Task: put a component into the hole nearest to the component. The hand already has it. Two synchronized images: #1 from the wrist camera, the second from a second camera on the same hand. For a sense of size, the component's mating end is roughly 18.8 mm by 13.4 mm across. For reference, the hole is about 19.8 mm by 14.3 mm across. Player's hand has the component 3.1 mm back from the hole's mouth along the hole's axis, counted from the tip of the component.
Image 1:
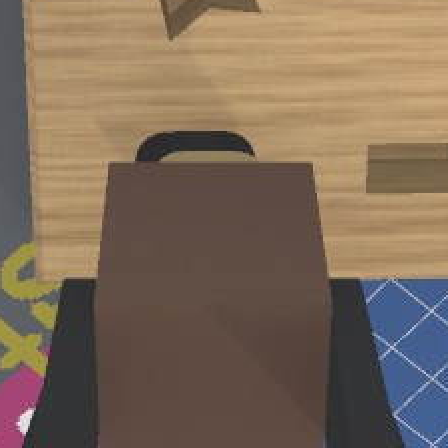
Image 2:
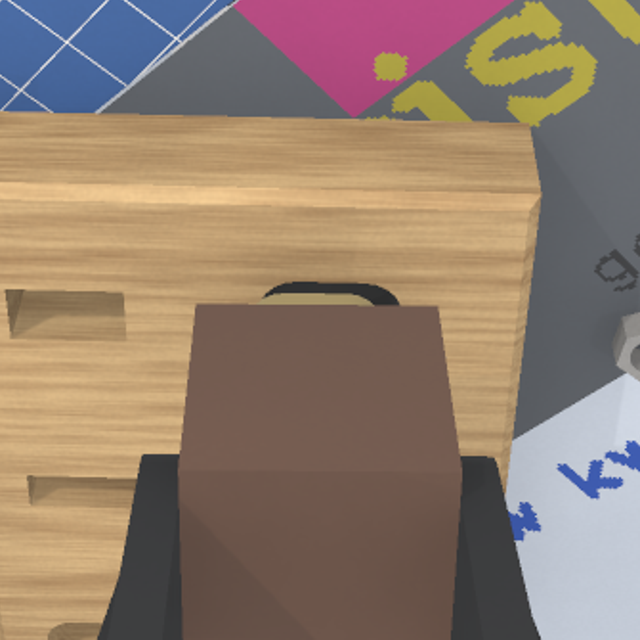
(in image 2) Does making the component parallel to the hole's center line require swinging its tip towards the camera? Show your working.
Tip at [314, 333]
30 mm back along its center line: [316, 479]
If it were straight, that would be at [310, 504]
The difference has a component of 23.6 px towards the camera
At about 5.82 px/mm, that's 23.6 / 5.82 = 4.1 mm
Its tail end leans asin(4.1 / 30) = 8° that way, so its tip points away from the camera
Final answer: yes
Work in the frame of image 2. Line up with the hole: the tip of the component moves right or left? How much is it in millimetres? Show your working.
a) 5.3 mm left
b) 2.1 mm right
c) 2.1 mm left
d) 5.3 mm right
Tip at [314, 333], hole at [329, 322]
Gap along the axis ≈ 3.1 mm
Pushed straight in, it lands at [314, 317]
Its miss has a component of 15.1 px left
Scale that way ≈ 7.25 px/mm
Offset = 15.1 / 7.25 = 2.1 mm
Final answer: b
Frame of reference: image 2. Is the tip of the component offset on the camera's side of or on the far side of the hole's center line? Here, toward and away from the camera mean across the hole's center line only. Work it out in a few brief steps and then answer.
Image 2: tip at [314, 333], hole at [329, 322]
Image 1: tip at [208, 184], hole at [195, 171]
Let g be the gap along the axis, d the offset away from image 2's camera, and s the offset to the right in image 2
s ≈ -2.1 mm
In image 2 it looks 1.5 mm out along the axis: 0.67 g + 0.74 d + 0.01 s = 1.5
In image 1 it looks 2.2 mm out along the axis: 0.45 g - 0.89 d - 0.04 s = 2.2
Solving: g = 3.1 mm, d = -0.8 mm
Final answer: camera's side
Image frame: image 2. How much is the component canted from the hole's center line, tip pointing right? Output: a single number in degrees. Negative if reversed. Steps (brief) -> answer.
Tip at [314, 333]
30 mm back along its center line: [316, 479]
If it were straight, that would be at [310, 504]
The difference has a component of 6.3 px right
At about 8.4 px/mm, that's 6.3 / 8.4 = 0.8 mm
Its tail end leans asin(0.8 / 30) = 2° that way, so its tip points left
Final answer: -2
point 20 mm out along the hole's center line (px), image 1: [198, 232]
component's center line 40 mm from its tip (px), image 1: [211, 357]
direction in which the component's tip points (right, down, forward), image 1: [0.00, -0.43, 0.90]
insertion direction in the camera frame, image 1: [-0.02, -0.31, 0.95]
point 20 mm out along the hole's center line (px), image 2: [328, 429]
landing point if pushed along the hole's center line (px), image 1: [208, 175]
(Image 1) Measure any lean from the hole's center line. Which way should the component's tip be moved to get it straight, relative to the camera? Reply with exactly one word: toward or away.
away
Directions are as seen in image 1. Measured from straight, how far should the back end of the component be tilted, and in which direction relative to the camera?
8°, toward the camera
